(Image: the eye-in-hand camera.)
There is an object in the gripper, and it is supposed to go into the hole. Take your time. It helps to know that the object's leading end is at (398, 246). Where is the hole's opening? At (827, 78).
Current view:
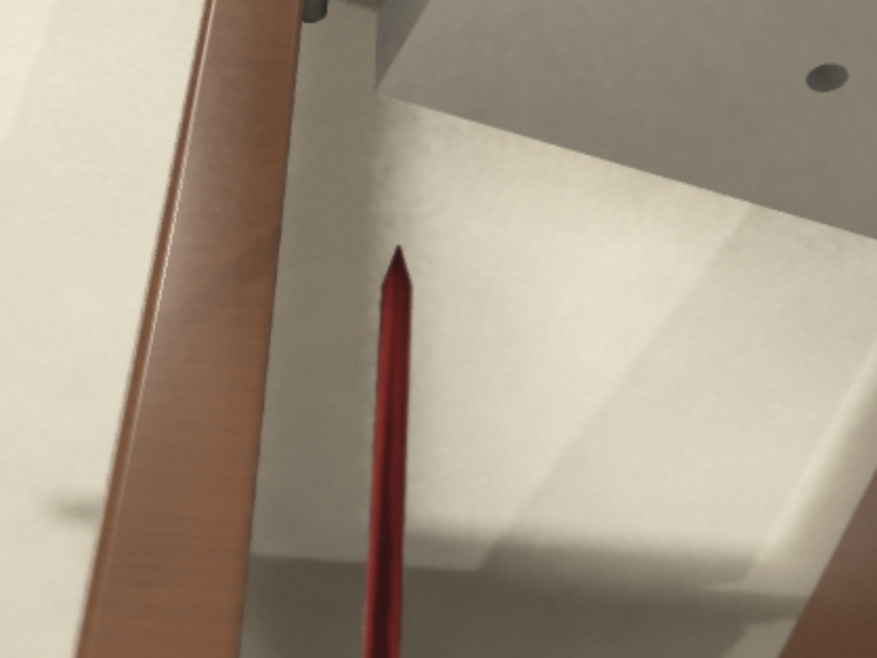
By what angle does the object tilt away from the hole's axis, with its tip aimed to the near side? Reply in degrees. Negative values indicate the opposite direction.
4.1
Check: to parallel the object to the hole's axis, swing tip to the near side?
No
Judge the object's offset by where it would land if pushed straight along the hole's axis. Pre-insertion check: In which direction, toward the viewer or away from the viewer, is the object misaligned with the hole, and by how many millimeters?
Away from the viewer, 7.0 mm
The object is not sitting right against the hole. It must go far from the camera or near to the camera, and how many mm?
Near to the camera, by 7.0 mm.
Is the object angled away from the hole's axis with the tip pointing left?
No
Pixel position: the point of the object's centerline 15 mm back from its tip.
(389, 468)
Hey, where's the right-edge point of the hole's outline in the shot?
(848, 75)
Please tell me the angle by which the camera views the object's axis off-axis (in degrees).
57.1
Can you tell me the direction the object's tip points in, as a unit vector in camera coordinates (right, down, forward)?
[0.06, -0.75, 0.66]
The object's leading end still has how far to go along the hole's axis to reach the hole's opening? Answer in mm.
4.0 mm
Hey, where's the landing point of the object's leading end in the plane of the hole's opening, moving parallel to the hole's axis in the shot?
(399, 198)
